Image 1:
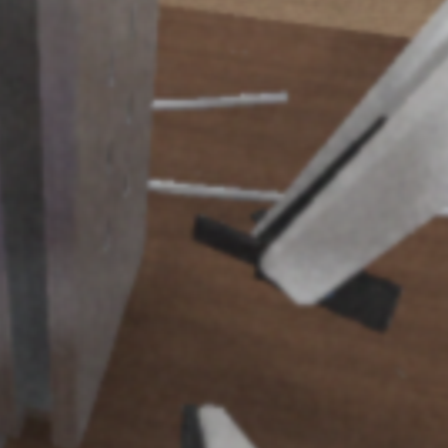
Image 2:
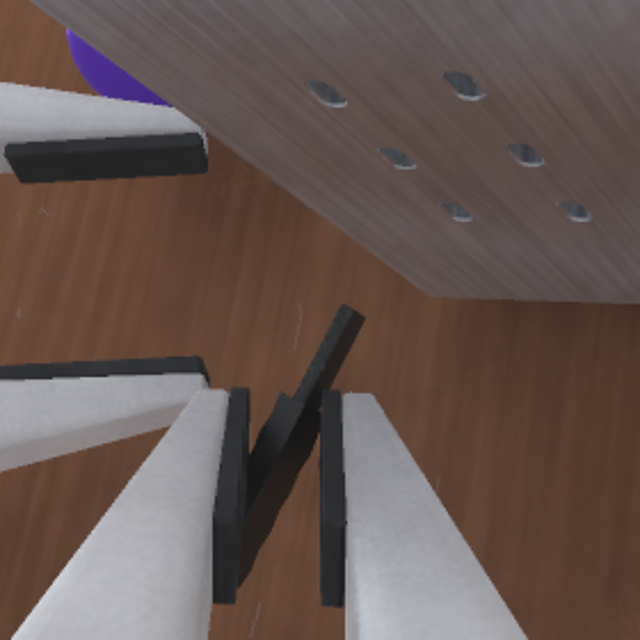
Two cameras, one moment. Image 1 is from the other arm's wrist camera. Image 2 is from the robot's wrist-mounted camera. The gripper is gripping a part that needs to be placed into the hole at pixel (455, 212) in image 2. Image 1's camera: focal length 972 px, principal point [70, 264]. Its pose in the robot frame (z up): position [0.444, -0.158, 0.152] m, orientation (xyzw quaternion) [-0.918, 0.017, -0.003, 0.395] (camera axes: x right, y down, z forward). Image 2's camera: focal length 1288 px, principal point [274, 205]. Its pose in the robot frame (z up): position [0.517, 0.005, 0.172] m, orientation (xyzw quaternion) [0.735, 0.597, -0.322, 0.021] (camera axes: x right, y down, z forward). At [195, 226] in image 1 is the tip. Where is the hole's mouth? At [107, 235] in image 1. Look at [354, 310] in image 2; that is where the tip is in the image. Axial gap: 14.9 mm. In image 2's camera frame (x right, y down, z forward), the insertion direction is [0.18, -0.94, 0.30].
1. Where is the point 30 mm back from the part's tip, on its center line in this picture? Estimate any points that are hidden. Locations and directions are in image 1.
[384, 306]

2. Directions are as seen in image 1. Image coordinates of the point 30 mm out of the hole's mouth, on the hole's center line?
[290, 268]

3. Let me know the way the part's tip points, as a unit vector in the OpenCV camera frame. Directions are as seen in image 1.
[-0.81, -0.39, 0.43]

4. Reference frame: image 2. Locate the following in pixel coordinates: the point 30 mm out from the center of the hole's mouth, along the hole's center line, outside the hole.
[416, 474]

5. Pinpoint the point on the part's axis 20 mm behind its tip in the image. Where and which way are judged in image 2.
[266, 479]

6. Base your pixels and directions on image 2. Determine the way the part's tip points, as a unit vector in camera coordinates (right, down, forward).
[0.47, -0.88, 0.11]

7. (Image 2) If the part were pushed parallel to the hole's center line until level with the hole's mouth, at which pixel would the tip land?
[376, 181]

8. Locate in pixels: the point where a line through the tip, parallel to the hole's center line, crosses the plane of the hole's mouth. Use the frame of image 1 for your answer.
[100, 210]

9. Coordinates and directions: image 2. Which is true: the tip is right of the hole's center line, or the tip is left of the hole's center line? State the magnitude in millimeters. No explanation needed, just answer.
left, 9.3 mm

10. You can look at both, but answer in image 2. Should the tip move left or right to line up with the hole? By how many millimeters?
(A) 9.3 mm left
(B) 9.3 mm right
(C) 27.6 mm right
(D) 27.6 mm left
B

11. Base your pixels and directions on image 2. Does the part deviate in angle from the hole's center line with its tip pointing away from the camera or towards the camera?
towards

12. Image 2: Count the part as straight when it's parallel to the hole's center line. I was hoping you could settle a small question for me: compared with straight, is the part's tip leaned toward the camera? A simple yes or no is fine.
Yes

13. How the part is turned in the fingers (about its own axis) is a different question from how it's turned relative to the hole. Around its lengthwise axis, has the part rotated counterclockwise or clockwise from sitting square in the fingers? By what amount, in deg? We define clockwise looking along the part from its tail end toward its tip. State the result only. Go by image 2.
counterclockwise, 26 deg

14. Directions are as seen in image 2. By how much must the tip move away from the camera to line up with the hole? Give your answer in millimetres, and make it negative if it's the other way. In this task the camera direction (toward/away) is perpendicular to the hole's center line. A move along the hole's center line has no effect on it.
+6.3

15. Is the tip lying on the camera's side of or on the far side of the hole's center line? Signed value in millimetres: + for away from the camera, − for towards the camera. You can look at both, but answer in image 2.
-6.3
